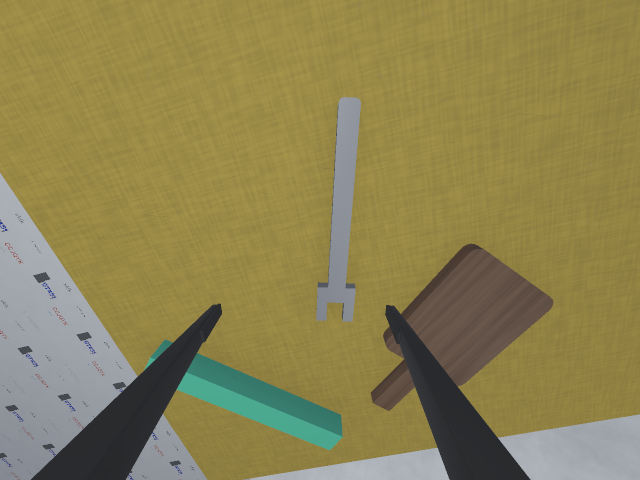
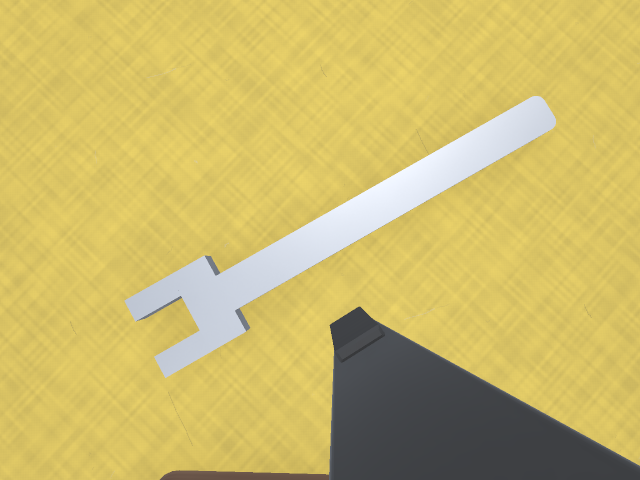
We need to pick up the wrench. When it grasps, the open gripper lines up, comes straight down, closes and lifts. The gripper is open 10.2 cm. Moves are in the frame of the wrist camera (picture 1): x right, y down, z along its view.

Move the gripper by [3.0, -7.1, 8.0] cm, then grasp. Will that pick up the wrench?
Yes.

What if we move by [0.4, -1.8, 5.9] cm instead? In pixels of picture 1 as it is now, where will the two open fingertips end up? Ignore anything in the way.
[253, 268] and [371, 269]

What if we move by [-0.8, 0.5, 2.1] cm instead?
[222, 307] and [366, 308]

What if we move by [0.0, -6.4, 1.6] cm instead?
[230, 208] and [379, 209]

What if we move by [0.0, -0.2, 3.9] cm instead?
[241, 292] and [372, 293]
